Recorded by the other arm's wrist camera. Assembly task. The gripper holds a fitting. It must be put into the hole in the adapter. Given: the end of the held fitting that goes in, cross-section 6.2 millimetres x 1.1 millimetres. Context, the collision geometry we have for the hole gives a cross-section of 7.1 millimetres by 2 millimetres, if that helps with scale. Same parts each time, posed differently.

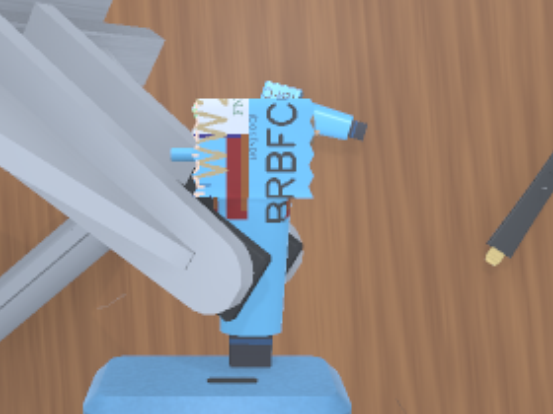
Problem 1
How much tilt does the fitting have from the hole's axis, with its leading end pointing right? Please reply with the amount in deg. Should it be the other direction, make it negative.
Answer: 0

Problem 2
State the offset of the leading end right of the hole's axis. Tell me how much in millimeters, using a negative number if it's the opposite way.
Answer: 3

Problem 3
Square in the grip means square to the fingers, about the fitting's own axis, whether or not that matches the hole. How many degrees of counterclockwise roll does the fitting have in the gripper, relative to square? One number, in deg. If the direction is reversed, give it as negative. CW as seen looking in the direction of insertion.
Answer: 30

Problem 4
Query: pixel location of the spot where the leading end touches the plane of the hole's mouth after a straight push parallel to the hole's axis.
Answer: (250, 373)

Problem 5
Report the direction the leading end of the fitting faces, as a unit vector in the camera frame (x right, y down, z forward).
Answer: [0.00, 0.99, 0.17]

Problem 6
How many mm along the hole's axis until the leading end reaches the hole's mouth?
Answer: 1 mm

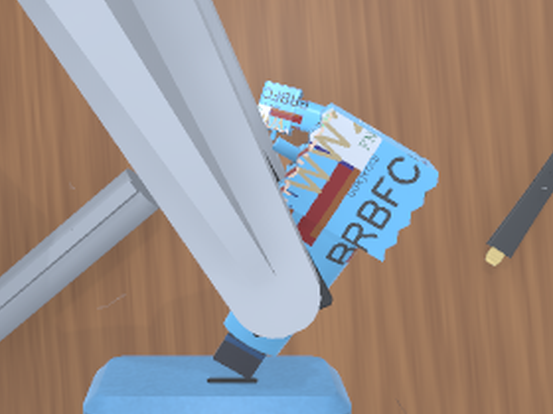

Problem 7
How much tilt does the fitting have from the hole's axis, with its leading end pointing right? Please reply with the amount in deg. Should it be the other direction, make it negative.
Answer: -30

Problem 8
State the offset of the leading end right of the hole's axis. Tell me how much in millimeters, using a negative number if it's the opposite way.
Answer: 0

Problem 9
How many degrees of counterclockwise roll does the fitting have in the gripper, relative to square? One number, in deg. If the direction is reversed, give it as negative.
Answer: 0

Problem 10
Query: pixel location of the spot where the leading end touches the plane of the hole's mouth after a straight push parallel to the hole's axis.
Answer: (231, 380)

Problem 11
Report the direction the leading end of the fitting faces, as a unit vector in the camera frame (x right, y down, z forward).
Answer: [-0.49, 0.82, 0.30]

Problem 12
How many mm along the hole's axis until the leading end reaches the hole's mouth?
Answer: 2 mm

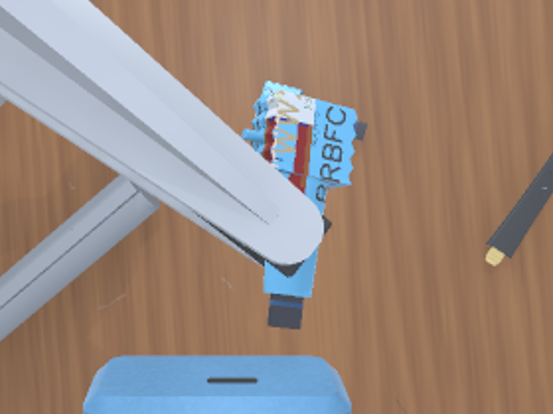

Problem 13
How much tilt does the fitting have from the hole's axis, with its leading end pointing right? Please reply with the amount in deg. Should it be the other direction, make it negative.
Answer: -5

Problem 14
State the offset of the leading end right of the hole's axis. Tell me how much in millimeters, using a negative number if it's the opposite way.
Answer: 8

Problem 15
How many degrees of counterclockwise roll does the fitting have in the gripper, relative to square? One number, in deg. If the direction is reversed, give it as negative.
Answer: 26

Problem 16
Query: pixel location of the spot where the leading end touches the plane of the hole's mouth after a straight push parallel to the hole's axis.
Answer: (283, 337)

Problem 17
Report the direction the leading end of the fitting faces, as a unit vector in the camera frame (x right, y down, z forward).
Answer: [-0.11, 0.99, -0.12]

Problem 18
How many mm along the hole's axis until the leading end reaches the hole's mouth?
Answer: 2 mm

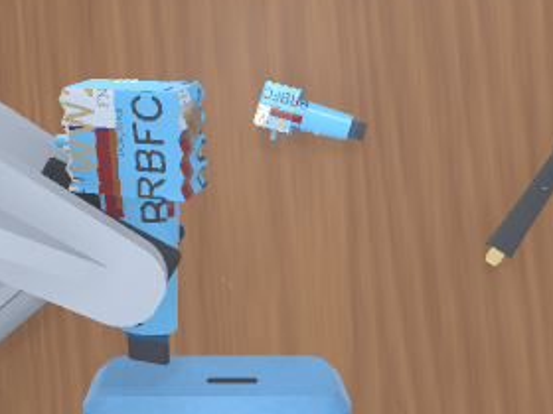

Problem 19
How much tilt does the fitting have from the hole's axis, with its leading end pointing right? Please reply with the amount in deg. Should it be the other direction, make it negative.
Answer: 2

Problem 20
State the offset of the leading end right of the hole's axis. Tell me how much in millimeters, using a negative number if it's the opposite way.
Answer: -12

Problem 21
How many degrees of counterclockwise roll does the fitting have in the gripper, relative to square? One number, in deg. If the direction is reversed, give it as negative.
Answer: -21

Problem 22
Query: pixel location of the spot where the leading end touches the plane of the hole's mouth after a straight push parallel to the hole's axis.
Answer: (149, 383)

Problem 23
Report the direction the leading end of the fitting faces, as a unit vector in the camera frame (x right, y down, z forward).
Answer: [0.03, 0.94, 0.34]

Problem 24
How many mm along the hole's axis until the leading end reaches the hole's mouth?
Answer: 3 mm

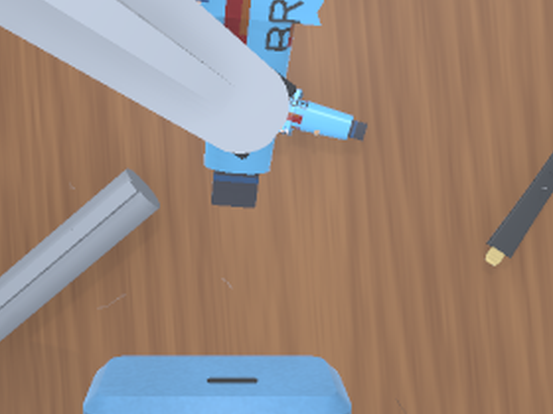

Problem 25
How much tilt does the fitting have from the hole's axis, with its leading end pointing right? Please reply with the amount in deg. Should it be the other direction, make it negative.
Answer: -5

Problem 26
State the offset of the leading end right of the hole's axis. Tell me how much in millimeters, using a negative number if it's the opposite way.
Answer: 0

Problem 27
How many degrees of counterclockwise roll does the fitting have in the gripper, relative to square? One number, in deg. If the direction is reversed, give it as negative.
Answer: -9

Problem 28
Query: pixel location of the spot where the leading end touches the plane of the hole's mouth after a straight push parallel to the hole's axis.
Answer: (232, 377)

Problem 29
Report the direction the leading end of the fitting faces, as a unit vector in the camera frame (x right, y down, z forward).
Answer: [-0.09, 0.93, 0.37]

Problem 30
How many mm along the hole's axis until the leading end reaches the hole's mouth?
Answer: 25 mm

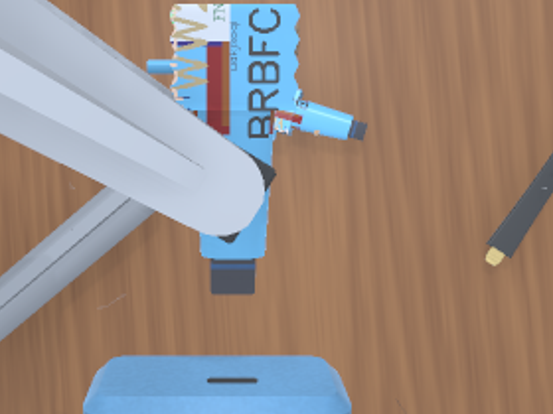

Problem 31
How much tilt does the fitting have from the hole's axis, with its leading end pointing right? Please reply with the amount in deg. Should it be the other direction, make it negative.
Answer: 0

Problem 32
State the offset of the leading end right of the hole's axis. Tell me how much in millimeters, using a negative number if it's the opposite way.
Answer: 0

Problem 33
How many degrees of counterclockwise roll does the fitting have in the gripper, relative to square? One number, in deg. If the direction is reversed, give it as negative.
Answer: 0

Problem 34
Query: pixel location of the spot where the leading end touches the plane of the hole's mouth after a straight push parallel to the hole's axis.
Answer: (232, 380)

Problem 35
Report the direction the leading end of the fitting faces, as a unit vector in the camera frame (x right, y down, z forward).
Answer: [0.00, 0.98, 0.19]

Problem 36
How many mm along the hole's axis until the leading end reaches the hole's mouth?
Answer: 13 mm

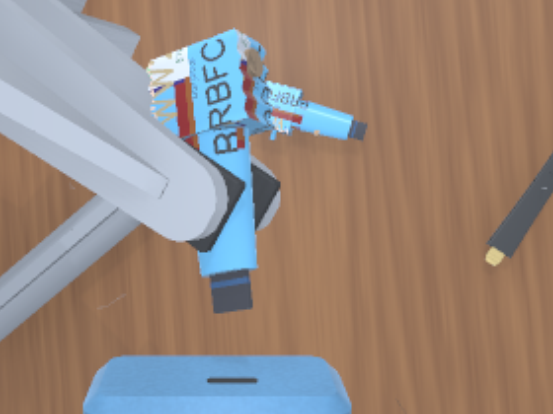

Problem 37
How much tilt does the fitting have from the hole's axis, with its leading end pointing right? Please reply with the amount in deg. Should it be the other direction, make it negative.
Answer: 7

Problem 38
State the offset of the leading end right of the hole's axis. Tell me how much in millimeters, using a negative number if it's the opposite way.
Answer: 0

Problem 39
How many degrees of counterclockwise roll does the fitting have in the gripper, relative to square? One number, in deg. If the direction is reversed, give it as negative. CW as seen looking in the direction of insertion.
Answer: -3

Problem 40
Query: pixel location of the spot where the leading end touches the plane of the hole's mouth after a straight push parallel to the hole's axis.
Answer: (233, 381)

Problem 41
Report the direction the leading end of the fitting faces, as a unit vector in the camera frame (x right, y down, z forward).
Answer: [0.11, 0.98, -0.17]

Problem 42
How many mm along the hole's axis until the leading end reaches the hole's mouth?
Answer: 10 mm

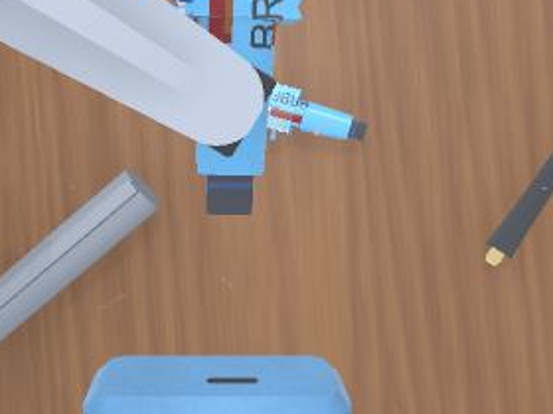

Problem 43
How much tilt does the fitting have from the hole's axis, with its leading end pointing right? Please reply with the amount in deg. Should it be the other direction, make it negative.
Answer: -1

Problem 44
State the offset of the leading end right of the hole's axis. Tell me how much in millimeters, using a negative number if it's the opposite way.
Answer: -1

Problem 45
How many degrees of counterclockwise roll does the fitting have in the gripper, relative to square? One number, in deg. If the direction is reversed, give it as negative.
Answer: 5

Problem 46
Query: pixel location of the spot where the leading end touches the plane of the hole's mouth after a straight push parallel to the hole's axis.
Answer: (228, 384)

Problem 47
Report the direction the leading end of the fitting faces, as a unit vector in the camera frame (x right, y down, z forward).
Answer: [-0.02, 0.99, 0.16]

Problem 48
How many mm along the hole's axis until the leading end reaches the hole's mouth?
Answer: 25 mm
